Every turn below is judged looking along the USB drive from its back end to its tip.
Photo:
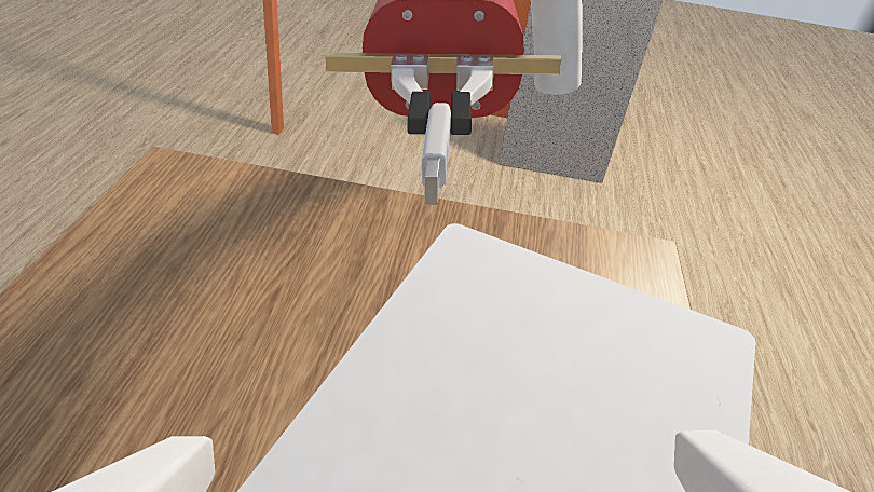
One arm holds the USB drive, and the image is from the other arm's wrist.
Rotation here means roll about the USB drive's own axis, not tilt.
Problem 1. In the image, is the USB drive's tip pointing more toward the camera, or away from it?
Toward
